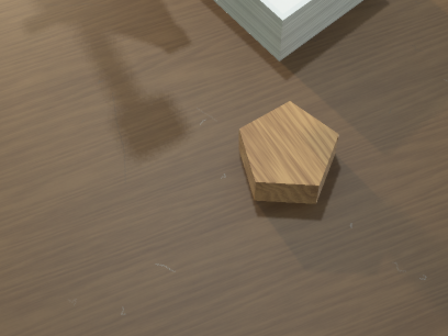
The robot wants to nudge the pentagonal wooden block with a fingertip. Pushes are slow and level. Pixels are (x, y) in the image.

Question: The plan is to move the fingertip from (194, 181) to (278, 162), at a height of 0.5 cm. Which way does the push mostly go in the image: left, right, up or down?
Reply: right

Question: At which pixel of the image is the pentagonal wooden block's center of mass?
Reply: (287, 155)

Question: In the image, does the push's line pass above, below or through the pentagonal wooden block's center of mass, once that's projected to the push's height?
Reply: Through it

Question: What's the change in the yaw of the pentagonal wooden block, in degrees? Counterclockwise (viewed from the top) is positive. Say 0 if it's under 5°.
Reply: 0
